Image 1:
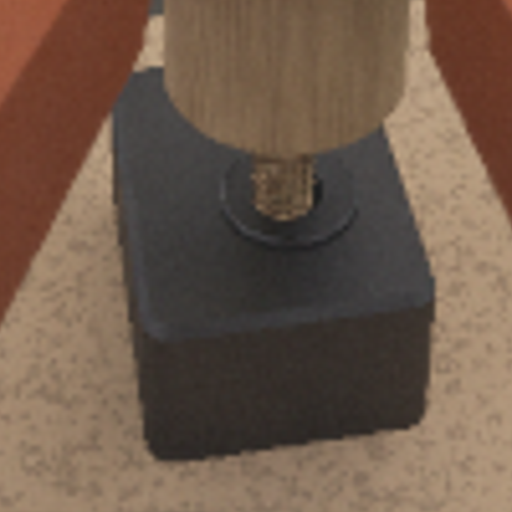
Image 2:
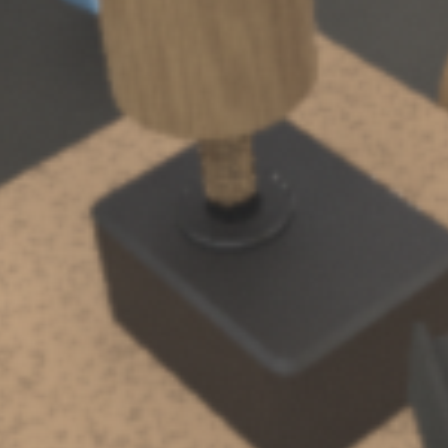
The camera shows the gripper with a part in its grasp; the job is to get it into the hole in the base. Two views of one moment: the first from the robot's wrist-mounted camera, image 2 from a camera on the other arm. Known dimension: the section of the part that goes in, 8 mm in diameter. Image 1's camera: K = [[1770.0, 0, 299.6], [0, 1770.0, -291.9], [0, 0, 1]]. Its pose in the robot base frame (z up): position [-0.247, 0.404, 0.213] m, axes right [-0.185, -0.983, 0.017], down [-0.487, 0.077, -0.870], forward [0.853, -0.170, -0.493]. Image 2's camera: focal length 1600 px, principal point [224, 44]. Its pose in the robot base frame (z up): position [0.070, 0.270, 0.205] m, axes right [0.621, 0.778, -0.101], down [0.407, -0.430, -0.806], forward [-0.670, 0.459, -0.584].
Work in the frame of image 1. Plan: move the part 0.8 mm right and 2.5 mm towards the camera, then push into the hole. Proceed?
Not yet. That move goes the wrong way. Shift the part 0.8 mm right and 2.5 mm away from the camera. Then guide it straight in.
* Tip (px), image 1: [282, 198]
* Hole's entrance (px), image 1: [289, 190]
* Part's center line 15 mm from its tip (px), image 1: [284, 109]
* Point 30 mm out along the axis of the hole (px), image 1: [293, 9]
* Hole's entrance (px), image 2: [233, 203]
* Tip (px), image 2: [230, 187]
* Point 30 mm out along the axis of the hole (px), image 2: [212, 42]
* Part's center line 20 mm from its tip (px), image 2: [216, 82]
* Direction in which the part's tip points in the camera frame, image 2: [0.10, 0.81, 0.58]
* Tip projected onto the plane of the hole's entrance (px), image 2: [231, 192]
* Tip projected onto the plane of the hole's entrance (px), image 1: [282, 203]
